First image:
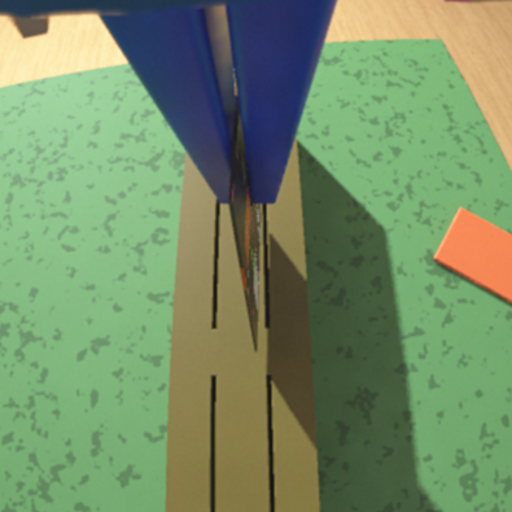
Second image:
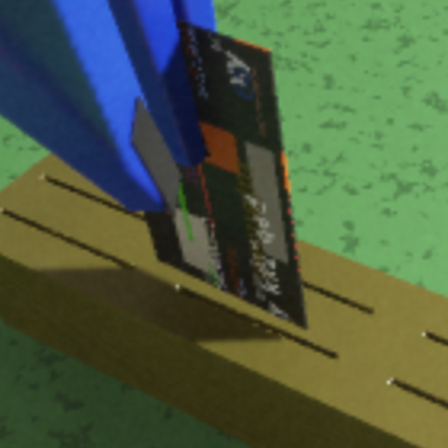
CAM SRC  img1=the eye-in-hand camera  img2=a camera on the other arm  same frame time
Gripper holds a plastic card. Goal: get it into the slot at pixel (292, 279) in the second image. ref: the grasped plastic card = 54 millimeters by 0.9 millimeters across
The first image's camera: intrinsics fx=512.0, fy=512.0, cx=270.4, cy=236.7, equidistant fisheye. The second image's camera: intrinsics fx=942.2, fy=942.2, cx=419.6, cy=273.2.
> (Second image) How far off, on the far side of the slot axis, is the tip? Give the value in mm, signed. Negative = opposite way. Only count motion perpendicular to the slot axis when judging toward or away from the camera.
-4.1
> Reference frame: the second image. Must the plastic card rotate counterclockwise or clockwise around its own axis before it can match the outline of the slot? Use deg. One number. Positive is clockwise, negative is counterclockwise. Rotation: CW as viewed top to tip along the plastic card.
-2.2
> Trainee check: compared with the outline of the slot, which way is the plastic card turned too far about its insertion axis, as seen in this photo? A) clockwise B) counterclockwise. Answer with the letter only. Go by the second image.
A
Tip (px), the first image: (258, 279)
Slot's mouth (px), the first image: (216, 259)
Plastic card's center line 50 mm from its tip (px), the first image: (248, 196)
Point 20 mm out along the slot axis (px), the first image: (210, 231)
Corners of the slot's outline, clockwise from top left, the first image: (216, 200), (220, 200), (217, 327), (212, 327)
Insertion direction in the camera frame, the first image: [0.01, 0.52, 0.85]
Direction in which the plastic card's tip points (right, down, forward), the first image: [0.03, 0.52, 0.85]
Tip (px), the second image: (230, 293)
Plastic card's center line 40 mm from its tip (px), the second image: (206, 182)
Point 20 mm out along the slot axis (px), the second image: (283, 228)
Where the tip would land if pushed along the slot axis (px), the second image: (231, 301)
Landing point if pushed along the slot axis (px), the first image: (258, 283)
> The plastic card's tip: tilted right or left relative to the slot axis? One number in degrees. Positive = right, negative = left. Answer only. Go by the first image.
1.3
